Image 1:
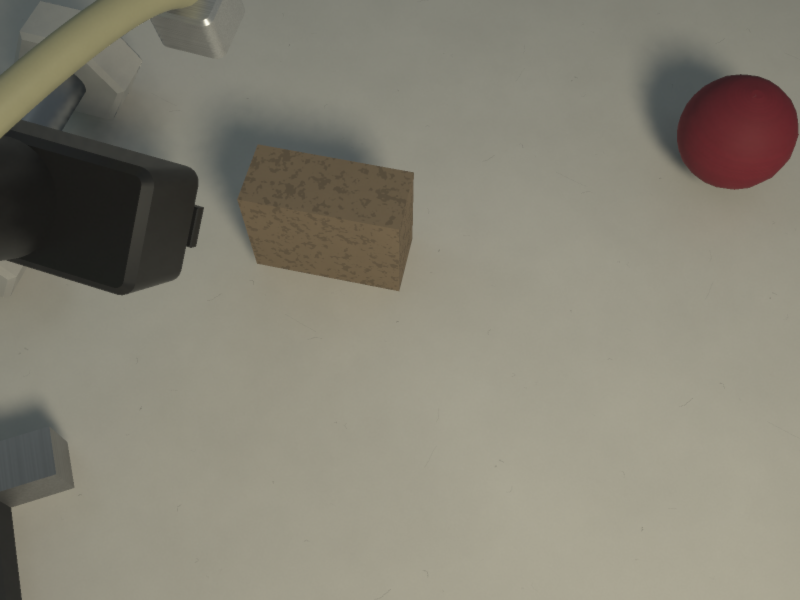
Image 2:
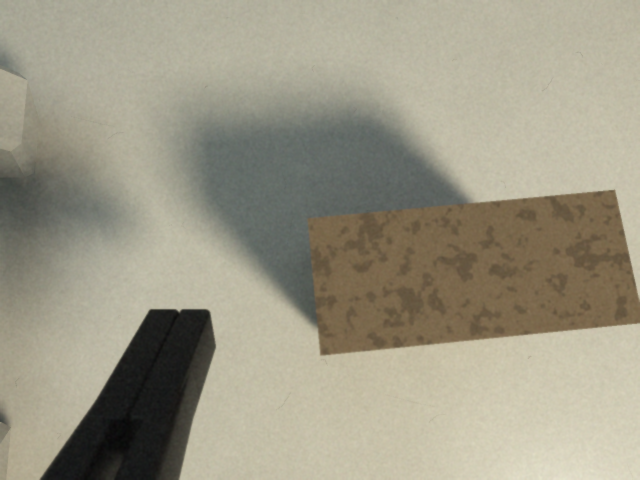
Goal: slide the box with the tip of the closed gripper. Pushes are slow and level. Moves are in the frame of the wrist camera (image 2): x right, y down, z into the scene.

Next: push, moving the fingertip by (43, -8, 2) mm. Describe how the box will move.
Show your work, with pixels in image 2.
The push goes from (183, 328) to (332, 299).
In image 2, it goes mostly right.
The center of mass is at (434, 276). Projected to the push's height, it's at (454, 273).
The push's line passes through the center of mass.
Pushing right, through the center of mass, slides it with almost no turn.
Answer: It slides along with almost no turn.

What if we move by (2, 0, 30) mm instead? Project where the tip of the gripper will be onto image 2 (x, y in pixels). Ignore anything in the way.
(217, 309)

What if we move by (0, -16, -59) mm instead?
(25, 314)
